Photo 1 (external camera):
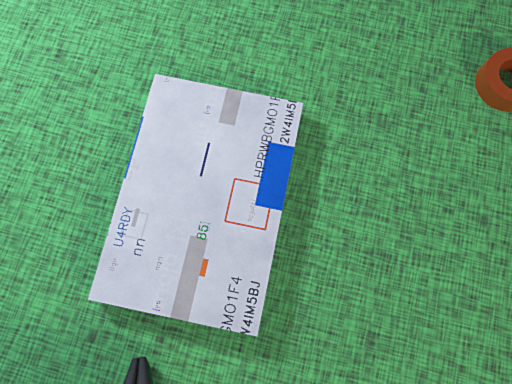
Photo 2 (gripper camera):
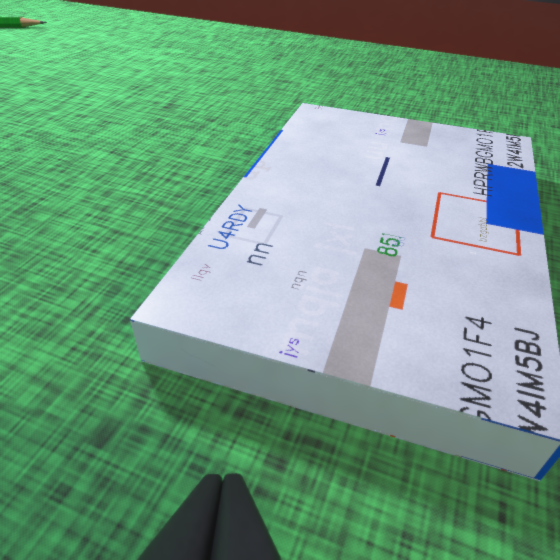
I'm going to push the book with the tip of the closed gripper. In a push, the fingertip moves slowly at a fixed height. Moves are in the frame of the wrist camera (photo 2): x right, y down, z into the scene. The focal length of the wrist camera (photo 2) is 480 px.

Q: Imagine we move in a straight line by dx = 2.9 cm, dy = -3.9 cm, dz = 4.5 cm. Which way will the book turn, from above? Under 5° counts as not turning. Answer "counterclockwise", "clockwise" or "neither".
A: neither

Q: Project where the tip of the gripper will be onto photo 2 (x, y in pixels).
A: (315, 334)

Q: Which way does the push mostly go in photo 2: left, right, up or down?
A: up
